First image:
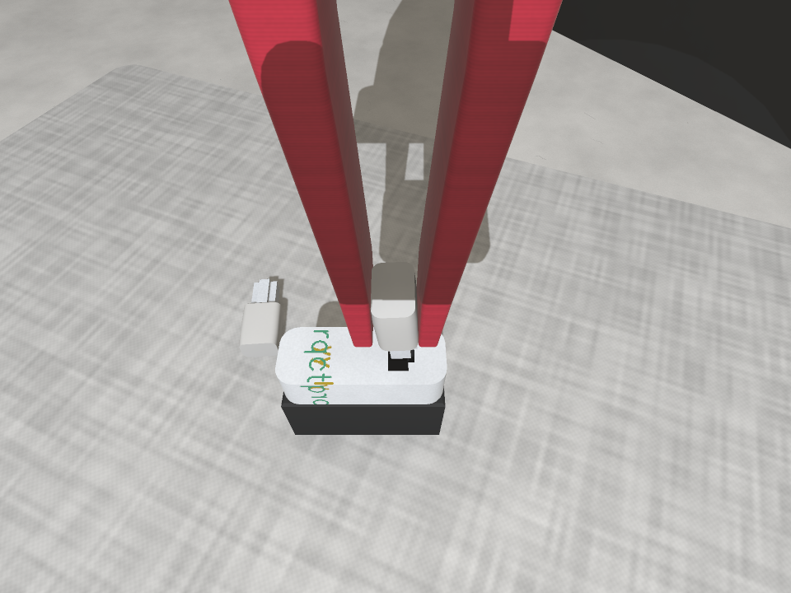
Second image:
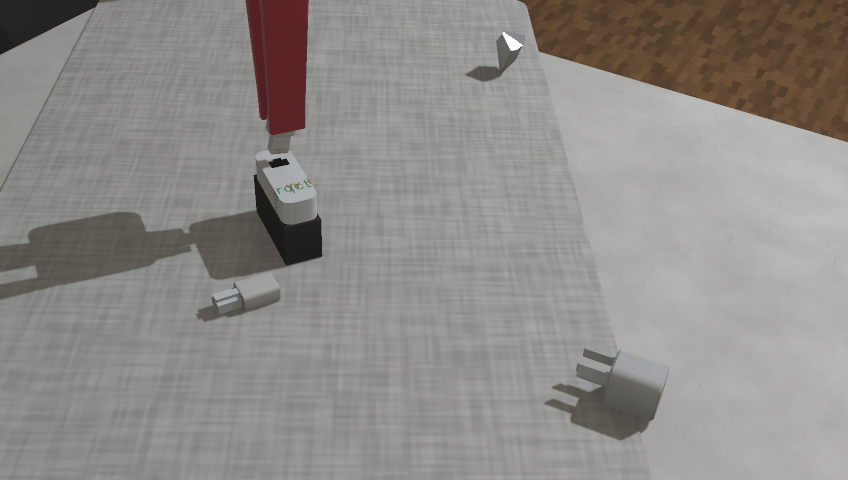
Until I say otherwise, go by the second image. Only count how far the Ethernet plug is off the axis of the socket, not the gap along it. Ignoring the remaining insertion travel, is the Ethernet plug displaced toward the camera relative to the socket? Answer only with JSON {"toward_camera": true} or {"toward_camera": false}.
{"toward_camera": false}
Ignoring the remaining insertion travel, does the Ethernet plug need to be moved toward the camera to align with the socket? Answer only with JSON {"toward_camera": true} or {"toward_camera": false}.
{"toward_camera": true}
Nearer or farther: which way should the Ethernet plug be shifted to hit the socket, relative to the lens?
Nearer
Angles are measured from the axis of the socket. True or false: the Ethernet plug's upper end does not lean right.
false
